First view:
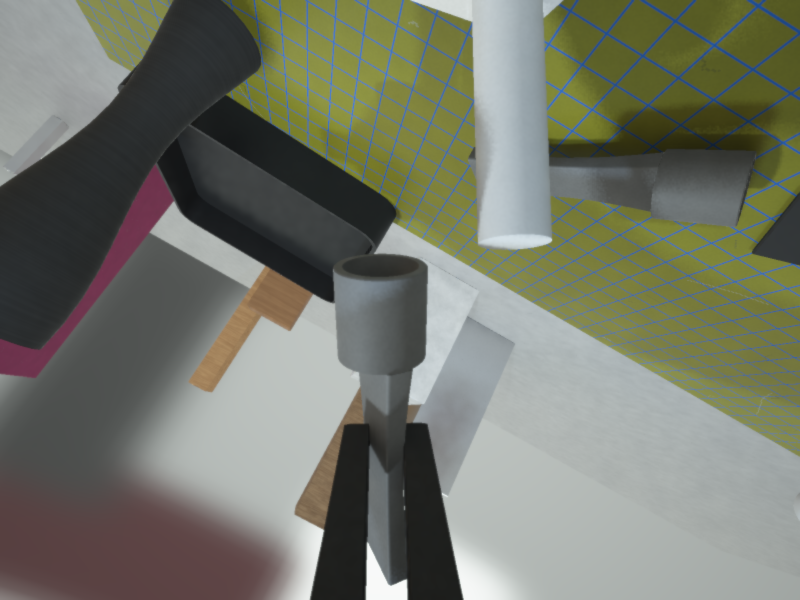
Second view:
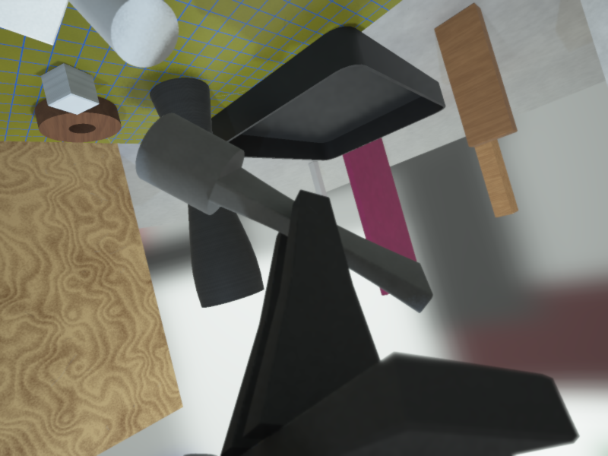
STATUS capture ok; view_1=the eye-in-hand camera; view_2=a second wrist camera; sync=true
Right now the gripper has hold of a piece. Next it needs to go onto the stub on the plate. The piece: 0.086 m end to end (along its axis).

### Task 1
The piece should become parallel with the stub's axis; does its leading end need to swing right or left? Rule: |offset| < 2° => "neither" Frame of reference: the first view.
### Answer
left
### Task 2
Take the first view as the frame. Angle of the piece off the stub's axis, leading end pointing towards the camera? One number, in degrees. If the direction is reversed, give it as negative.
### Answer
25
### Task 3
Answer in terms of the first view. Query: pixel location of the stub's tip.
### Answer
[514, 242]
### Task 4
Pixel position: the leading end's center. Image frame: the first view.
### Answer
[380, 265]
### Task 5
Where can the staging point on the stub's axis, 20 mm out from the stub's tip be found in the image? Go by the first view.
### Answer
[517, 333]
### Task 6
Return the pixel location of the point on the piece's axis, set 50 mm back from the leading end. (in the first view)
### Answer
[383, 448]
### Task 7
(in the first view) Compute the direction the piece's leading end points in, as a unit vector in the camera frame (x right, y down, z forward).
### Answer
[0.00, -0.94, -0.35]
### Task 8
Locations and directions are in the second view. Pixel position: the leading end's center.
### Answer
[159, 146]
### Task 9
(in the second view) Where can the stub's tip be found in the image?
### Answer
[146, 34]
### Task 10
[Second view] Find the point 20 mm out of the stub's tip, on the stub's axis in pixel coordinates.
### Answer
[197, 85]
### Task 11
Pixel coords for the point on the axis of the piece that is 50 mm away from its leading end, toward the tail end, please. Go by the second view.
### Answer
[311, 228]
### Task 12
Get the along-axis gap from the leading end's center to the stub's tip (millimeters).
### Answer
4.6 mm
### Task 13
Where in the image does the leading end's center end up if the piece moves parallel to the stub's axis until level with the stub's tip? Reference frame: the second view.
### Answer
[150, 137]
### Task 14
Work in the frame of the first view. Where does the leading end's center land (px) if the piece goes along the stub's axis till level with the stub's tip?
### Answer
[380, 245]
